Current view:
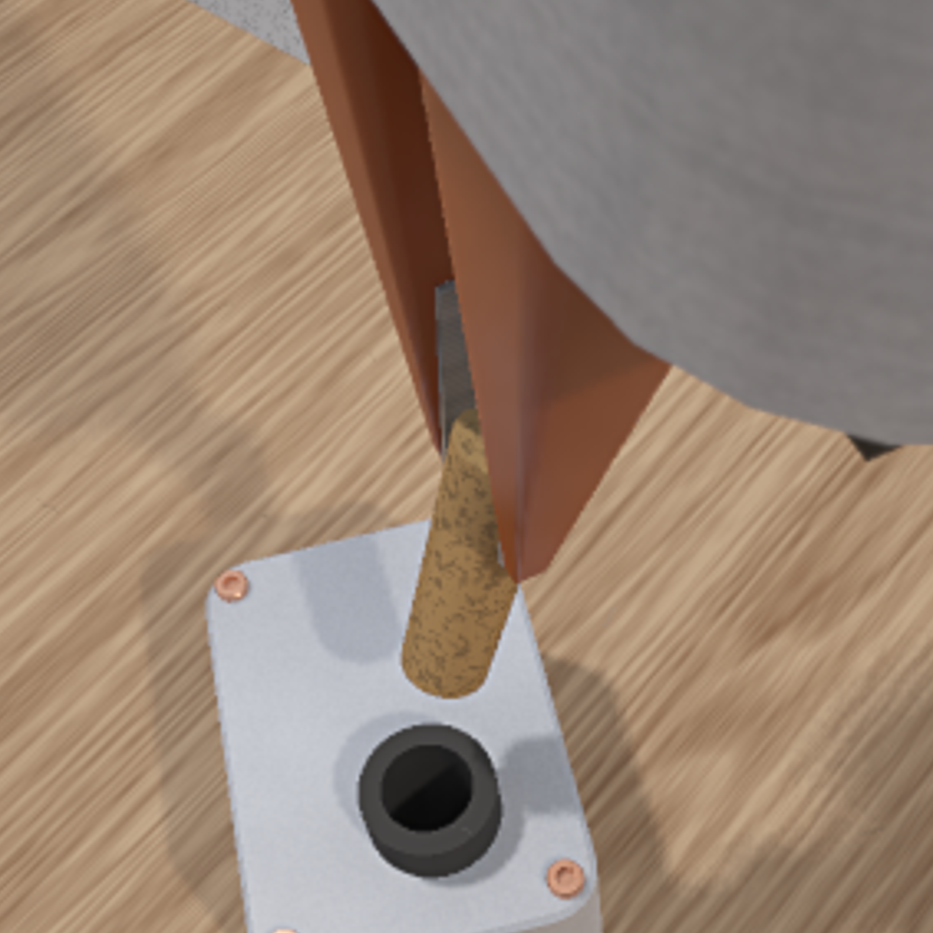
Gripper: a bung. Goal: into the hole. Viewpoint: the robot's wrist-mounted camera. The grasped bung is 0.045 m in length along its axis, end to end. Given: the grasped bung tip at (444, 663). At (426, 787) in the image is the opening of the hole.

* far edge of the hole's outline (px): (416, 746)
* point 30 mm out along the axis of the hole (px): (400, 699)
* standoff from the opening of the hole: 20.4 mm
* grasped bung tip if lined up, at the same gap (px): (409, 729)
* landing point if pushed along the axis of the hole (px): (459, 723)

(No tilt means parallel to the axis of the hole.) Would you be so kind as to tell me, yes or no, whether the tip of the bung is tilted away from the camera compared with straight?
No

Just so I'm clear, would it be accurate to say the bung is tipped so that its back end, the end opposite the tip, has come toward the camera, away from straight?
No

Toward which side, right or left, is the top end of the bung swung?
right

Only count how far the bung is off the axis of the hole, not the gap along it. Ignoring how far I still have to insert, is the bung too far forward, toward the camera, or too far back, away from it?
It's too far back.

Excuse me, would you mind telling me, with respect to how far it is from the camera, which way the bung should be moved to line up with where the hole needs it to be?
Nearer the camera
